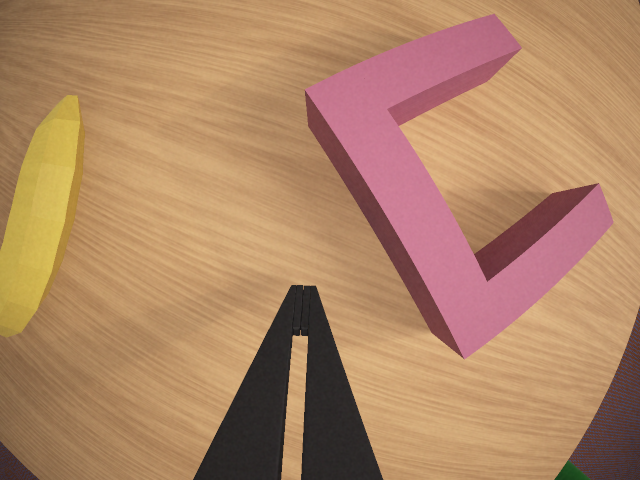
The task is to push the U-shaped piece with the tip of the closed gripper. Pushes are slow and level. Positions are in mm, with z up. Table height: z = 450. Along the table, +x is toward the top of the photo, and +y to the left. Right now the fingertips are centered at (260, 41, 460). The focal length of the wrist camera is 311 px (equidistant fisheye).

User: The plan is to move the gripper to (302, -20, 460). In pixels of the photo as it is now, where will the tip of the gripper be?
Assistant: (465, 174)

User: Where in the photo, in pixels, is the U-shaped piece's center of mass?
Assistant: (459, 179)

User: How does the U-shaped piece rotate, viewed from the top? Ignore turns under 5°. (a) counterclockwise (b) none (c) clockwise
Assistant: b

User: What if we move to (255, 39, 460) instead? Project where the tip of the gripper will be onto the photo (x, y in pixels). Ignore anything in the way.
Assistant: (307, 303)

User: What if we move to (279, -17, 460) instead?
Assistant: (460, 234)

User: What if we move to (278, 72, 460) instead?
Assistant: (217, 237)

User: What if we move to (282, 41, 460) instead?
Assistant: (303, 224)
